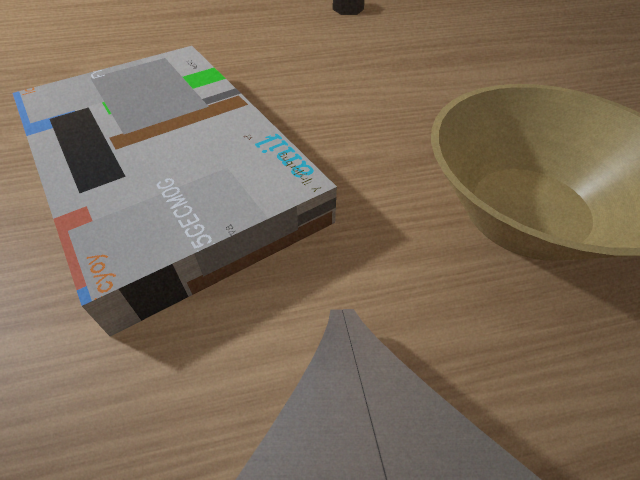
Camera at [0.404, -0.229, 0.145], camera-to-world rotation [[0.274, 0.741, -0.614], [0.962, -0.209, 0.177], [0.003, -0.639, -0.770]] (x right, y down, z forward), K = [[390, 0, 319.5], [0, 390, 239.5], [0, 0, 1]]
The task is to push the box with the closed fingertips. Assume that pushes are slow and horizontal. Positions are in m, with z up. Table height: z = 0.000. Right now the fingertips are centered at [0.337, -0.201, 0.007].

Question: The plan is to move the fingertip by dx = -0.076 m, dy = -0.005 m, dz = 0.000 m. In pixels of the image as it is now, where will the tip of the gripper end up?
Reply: [286, 195]

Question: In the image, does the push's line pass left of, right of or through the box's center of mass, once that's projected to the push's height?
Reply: Right of it

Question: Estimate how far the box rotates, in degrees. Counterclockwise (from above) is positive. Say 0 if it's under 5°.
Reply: 9

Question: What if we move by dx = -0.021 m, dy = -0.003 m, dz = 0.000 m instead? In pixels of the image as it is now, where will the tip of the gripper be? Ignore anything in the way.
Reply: [319, 282]

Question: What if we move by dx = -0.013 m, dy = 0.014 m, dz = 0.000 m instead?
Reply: [365, 288]
